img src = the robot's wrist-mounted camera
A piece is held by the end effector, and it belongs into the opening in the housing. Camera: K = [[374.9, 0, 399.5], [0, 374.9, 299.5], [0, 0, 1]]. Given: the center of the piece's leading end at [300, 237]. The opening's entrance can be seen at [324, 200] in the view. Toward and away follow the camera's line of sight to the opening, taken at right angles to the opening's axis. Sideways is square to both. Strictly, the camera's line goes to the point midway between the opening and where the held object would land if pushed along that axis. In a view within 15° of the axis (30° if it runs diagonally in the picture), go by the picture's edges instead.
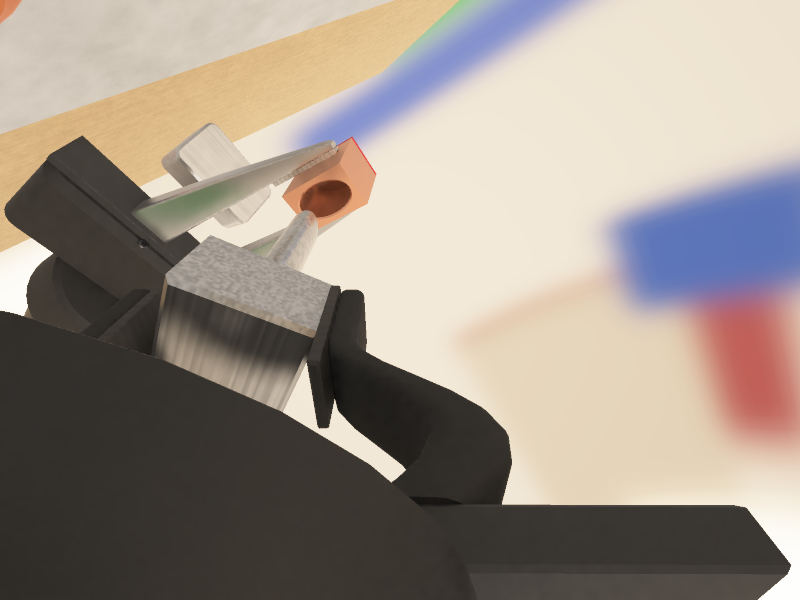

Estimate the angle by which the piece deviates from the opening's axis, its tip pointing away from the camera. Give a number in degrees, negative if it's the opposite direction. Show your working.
Tip at [300, 237]
50 mm back along its center line: [246, 328]
If it were straight, that would be at [238, 363]
The difference has a component of 29.7 px toward the camera
At about 2.55 px/mm, that's 29.7 / 2.55 = 11.6 mm
Its tail end leans asin(11.6 / 50) = 13° that way, so its tip points away from the camera
Answer: 13
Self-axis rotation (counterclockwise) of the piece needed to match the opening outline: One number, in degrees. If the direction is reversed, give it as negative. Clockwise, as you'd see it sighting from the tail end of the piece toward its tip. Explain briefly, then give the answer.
Across its tip, its midline runs from [286, 230] to [315, 243]
Matched to the opening, that would run from [291, 224] to [309, 248]
So it's rolled about 34° counterclockwise
Answer: -34
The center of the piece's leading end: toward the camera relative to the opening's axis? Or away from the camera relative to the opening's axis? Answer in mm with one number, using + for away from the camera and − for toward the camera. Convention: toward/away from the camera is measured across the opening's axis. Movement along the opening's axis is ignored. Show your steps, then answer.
Tip at [300, 237], opening at [324, 200]
Gap along the axis ≈ 22.2 mm
Pushed straight in, it lands at [318, 202]
Its miss has a component of 4.4 px away from the camera
Scale that way ≈ 2.3 px/mm
Offset = 4.4 / 2.3 = 1.9 mm
Answer: 1.9
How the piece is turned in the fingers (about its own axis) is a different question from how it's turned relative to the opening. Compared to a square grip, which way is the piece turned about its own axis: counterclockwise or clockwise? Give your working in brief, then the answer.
Across its tip, its midline runs from [286, 230] to [315, 243]
Square in the fingers, that would run from [286, 236] to [315, 237]
So it's rolled about 26° clockwise
Answer: clockwise
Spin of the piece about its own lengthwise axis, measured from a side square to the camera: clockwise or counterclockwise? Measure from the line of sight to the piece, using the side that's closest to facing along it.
counterclockwise
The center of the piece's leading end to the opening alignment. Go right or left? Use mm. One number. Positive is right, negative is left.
1.7
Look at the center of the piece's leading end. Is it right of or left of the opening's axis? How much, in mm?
left, 1.7 mm
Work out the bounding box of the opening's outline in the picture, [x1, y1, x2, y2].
[299, 181, 350, 218]
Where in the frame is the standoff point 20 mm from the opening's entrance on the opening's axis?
[309, 231]
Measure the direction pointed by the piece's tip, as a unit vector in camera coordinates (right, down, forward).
[0.00, -0.53, 0.85]
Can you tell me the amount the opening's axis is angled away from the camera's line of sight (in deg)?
33°
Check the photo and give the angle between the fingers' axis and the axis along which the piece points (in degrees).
0°
